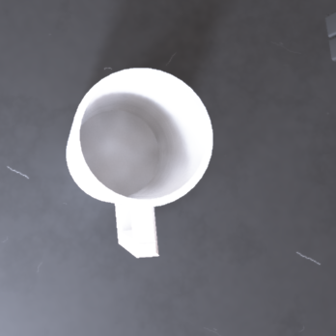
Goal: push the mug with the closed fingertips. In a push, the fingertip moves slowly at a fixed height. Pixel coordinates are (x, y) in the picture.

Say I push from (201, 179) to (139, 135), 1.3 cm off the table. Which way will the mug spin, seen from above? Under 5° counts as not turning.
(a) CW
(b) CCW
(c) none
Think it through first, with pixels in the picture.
In the picture, it goes mostly left.
The center of mass is at (124, 157). Projected to the push's height, it's at (118, 160).
The push's line passes above the center of mass.
Pushing left, above the center of mass, turns it counterclockwise.
Answer: b
